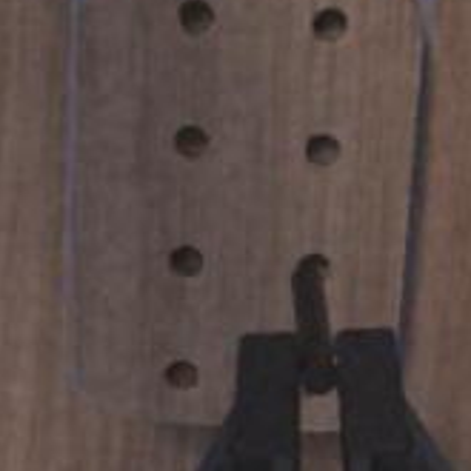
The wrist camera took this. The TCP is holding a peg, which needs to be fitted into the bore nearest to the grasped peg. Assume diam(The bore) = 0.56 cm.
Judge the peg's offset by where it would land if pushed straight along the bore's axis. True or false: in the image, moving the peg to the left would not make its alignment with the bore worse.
False
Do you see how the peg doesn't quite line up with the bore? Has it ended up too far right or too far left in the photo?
It's ended up too far left.
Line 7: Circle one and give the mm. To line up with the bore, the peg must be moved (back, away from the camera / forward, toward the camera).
Forward, toward the camera, 4.8 mm
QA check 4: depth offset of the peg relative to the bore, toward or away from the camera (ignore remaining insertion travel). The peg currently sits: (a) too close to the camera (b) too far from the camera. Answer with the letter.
b
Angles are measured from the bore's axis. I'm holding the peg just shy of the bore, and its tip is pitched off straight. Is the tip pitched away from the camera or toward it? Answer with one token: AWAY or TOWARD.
AWAY
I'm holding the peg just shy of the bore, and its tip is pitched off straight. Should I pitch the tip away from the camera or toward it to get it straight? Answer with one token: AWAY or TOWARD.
TOWARD
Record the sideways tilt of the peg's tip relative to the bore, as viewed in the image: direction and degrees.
Left, 5°
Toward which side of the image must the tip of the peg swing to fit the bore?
Right
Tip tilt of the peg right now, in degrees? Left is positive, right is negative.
+5°
